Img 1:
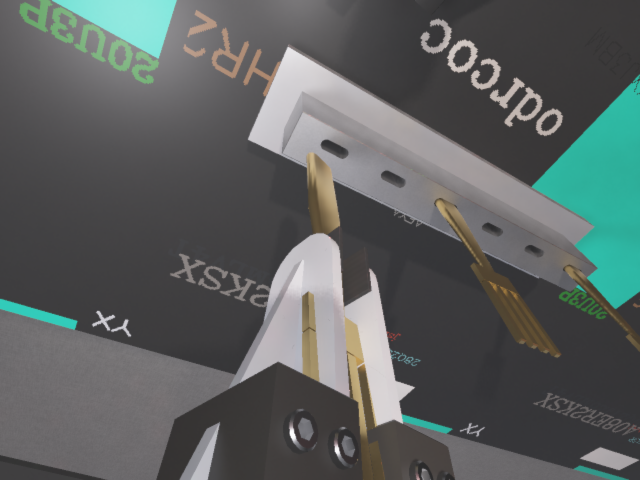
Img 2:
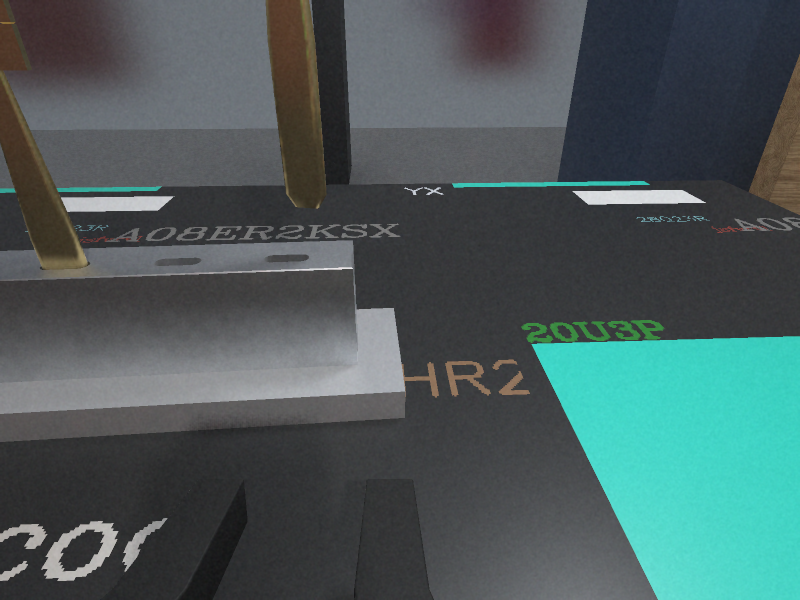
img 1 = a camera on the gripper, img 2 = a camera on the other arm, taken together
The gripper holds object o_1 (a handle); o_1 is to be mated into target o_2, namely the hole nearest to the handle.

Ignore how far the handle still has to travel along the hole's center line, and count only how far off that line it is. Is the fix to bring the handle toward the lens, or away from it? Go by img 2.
Toward the lens, 2 mm.

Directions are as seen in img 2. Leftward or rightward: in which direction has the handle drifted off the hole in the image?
Rightward

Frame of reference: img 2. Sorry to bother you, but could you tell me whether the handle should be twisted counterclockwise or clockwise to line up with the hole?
Counterclockwise
